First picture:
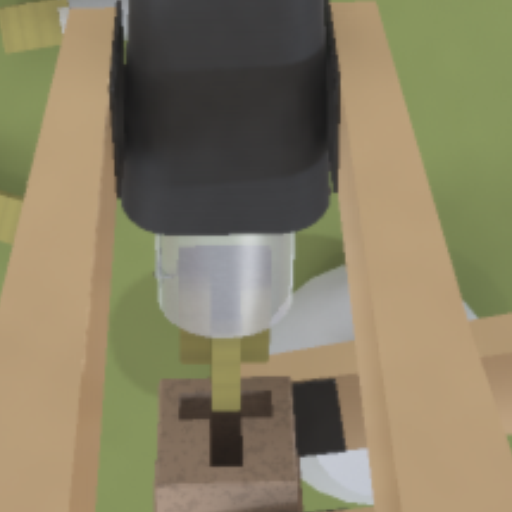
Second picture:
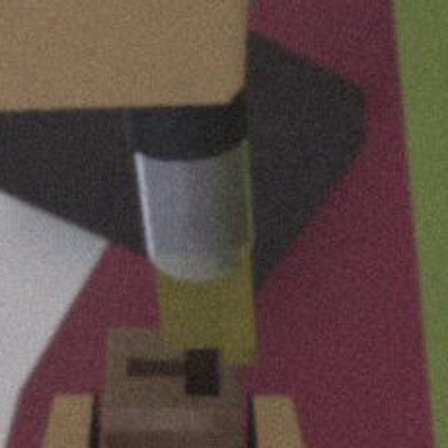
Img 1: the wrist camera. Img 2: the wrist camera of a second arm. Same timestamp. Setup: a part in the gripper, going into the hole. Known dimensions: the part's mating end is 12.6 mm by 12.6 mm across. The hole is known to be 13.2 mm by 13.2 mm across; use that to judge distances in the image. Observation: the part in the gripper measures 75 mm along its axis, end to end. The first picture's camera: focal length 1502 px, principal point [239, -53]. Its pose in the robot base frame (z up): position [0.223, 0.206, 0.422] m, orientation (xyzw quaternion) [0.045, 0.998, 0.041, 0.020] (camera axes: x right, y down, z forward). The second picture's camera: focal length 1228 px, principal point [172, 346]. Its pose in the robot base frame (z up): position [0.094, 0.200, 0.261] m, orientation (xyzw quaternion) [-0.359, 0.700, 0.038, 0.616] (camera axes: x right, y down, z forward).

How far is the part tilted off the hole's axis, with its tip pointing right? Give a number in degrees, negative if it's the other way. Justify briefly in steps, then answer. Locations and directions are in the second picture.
Tip at [209, 339]
30 mm back along its center line: [192, 154]
If it were straight, that would be at [214, 151]
The difference has a component of 22.8 px left
At about 7.93 px/mm, that's 22.8 / 7.93 = 2.9 mm
Its rear end leans asin(2.9 / 30) = 6° that way, so its tip points right
So: 6
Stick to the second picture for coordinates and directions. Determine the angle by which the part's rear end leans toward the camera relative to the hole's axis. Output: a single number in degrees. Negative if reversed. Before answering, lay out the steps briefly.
If it were straight, the part would be seen about 52° from end-on
It's seen about 51° from end-on
Its rear end leans 52 - 51 = 1° toward the camera, so its tip points away from the camera
So: 1
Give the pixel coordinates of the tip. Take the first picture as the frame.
[225, 374]
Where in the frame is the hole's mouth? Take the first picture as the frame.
[225, 428]
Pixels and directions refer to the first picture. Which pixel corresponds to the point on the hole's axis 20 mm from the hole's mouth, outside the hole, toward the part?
[223, 325]
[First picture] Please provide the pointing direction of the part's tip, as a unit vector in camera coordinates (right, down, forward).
[-0.01, 0.80, 0.60]
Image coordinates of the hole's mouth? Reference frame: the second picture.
[173, 366]
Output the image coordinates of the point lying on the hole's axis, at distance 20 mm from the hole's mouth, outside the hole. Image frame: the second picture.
[173, 250]
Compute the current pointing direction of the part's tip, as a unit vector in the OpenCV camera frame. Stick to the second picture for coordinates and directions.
[0.09, 0.77, 0.63]
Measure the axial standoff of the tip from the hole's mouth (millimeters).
5.0
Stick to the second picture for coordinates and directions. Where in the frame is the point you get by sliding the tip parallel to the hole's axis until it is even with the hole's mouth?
[209, 367]
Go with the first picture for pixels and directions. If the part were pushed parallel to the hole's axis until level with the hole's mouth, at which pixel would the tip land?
[225, 399]
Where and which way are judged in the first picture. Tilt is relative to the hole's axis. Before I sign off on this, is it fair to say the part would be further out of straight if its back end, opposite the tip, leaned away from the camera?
No
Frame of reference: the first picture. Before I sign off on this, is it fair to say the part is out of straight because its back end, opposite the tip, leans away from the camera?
No
